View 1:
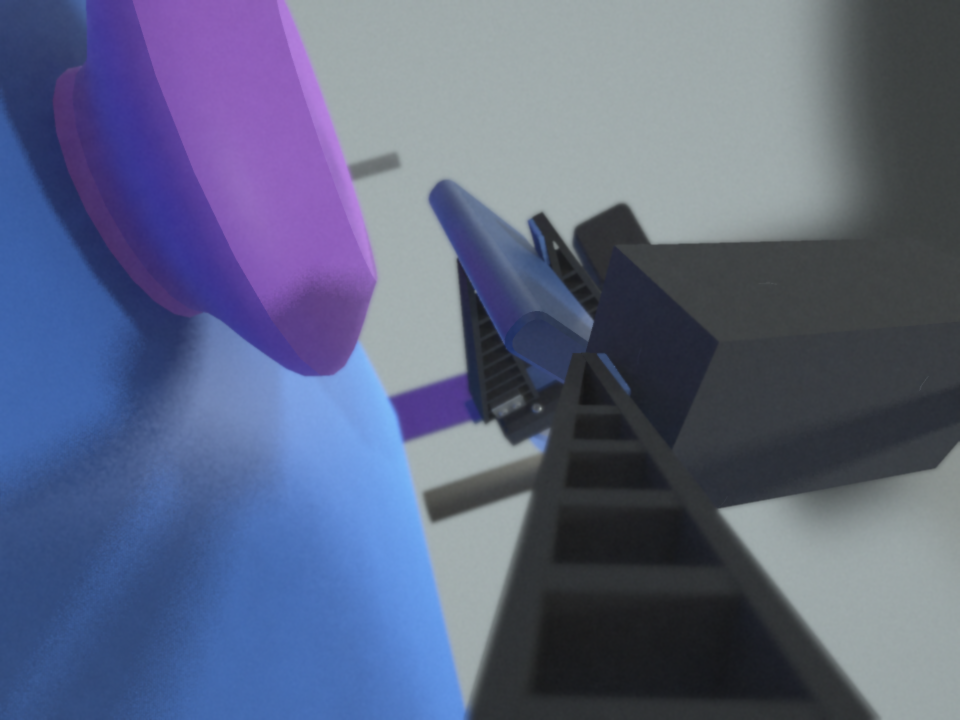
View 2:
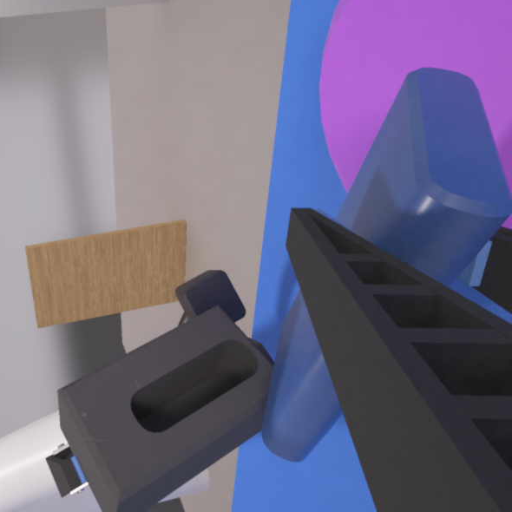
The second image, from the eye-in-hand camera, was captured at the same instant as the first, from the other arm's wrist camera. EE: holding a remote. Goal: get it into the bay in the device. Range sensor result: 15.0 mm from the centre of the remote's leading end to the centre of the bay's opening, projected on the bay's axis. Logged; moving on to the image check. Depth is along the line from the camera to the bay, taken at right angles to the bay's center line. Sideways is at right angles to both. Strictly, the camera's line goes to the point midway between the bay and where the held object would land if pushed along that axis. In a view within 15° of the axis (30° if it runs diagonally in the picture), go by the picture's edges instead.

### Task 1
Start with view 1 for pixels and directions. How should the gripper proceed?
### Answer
Roll the remote 35 degrees clockwise, as seen from its tail end. Move the remote 26.9 mm to the right. Then guide it straight in.
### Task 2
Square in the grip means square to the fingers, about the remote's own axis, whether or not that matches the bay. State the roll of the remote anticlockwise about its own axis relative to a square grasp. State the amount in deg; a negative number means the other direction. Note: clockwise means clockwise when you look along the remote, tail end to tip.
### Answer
-25
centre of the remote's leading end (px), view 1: [580, 368]
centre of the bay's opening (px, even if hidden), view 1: [703, 330]
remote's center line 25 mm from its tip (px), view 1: [544, 316]
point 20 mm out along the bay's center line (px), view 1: [656, 286]
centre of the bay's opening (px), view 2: [196, 382]
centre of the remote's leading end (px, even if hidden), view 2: [292, 384]
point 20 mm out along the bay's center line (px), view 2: [207, 351]
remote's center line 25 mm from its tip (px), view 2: [319, 340]
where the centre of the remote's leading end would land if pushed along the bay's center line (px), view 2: [278, 406]
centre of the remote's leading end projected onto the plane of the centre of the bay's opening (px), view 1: [607, 407]
